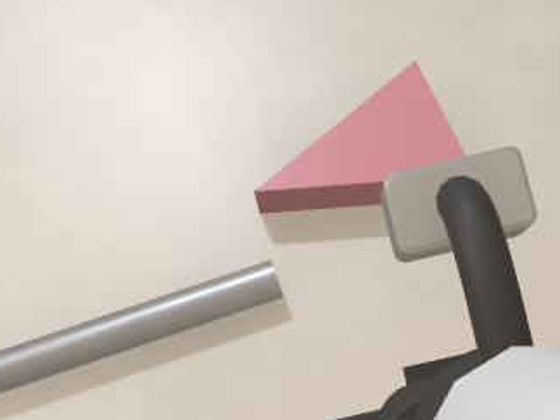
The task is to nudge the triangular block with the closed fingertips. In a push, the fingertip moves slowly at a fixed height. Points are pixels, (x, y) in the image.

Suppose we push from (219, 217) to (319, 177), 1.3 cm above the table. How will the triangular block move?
It slides along with almost no turn.
